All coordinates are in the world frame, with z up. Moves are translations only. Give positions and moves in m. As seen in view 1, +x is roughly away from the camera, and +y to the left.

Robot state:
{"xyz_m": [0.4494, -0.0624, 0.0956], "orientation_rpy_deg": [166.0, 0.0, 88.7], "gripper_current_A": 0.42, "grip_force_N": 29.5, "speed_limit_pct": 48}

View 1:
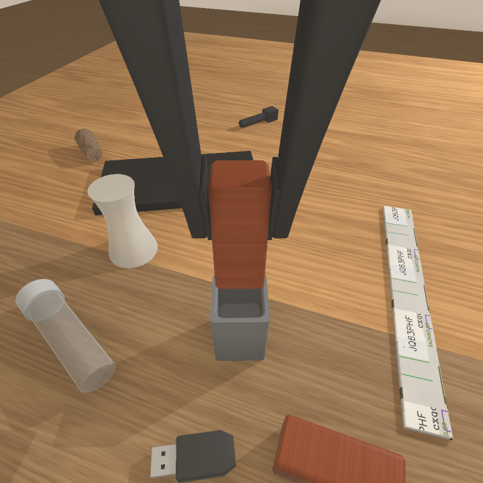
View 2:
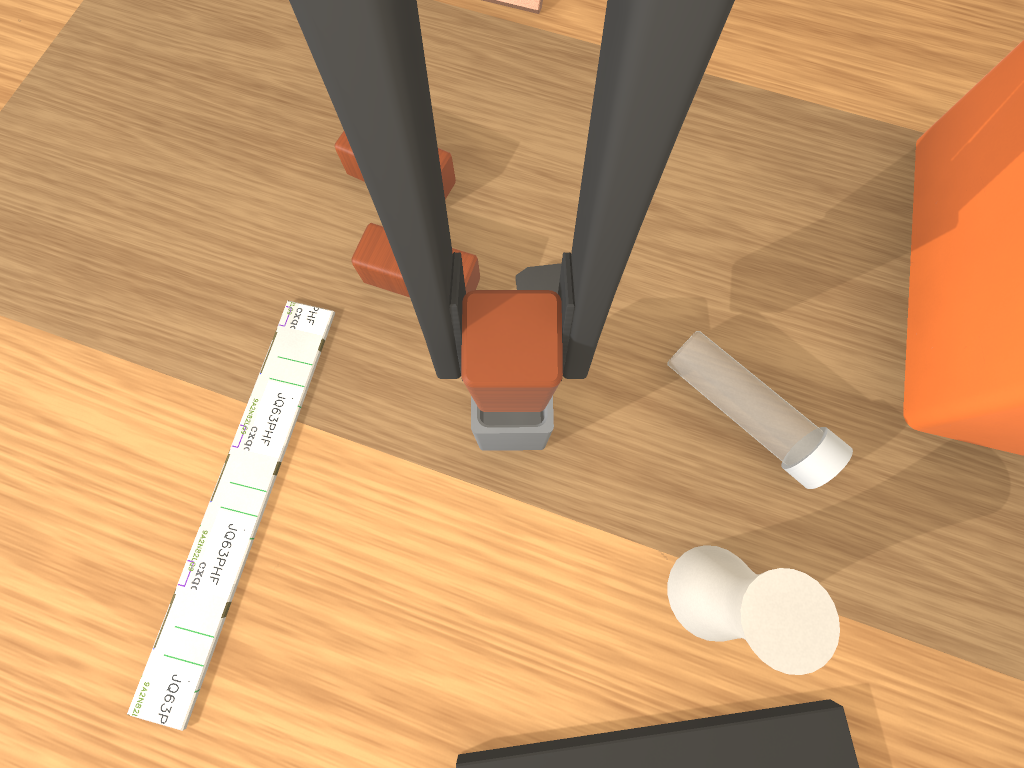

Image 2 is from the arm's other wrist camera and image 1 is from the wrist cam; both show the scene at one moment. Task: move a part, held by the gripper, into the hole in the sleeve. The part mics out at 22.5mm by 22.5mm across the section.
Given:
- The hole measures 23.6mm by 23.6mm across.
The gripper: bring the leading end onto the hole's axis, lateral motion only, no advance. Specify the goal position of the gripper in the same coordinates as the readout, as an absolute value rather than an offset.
[0.4492, -0.0624, 0.0956]
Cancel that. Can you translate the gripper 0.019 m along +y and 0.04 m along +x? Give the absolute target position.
[0.4894, -0.0434, 0.0956]
